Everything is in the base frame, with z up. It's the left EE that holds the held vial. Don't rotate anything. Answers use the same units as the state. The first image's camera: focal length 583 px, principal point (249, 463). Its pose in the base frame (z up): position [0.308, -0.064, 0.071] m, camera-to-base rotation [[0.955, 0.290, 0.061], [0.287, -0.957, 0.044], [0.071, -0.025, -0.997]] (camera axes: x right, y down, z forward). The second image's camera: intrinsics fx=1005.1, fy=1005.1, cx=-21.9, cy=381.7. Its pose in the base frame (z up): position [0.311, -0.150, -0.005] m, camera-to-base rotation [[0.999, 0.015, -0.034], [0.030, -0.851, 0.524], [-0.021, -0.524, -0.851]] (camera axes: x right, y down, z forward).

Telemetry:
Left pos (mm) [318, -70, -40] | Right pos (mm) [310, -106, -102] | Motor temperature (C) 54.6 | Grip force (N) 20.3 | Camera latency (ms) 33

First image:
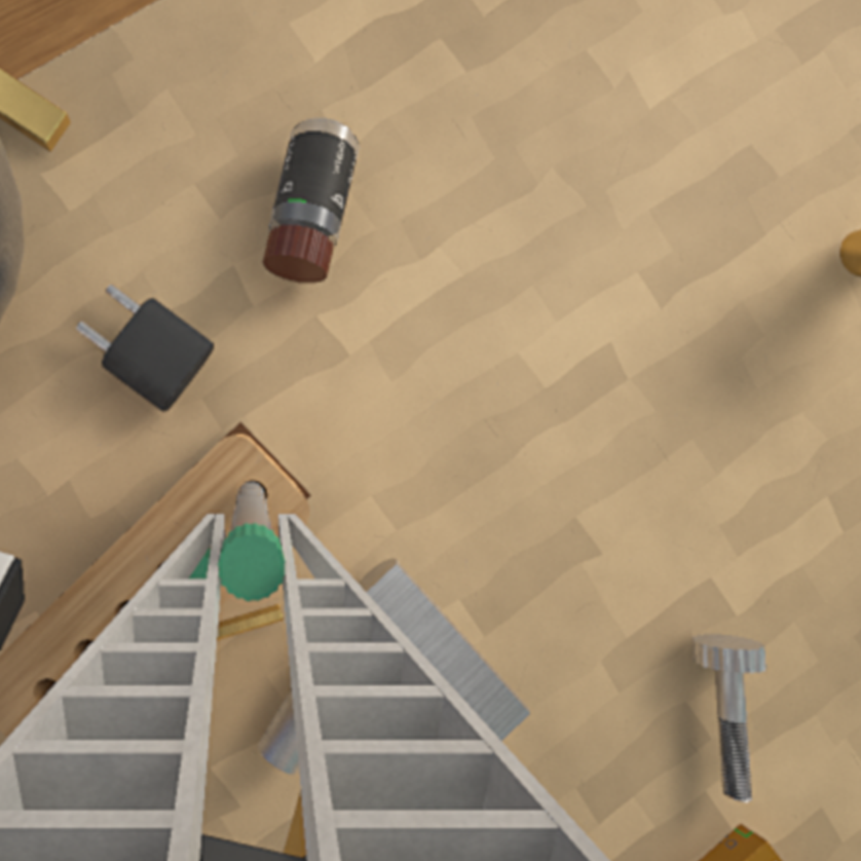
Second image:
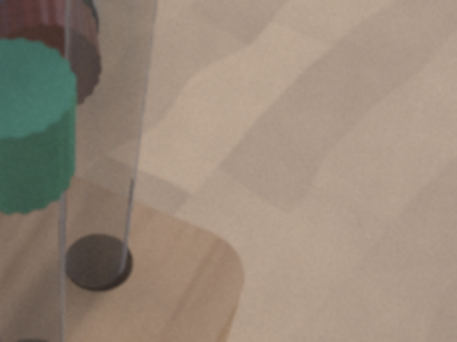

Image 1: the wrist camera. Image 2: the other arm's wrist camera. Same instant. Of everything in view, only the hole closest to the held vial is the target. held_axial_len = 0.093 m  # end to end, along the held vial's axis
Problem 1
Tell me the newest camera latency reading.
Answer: 33 ms
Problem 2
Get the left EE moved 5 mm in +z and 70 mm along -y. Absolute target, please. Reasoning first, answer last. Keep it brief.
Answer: Now at [318, -70, -40]
Move by [0, -70, 5]
x: 318 + 0 = 318
y: -70 - 70 = -140
z: -40 + 5 = -35
Answer: [318, -140, -35]
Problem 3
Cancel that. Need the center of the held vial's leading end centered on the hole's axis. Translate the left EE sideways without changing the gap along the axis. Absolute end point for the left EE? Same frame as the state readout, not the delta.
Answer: [319, -70, -40]
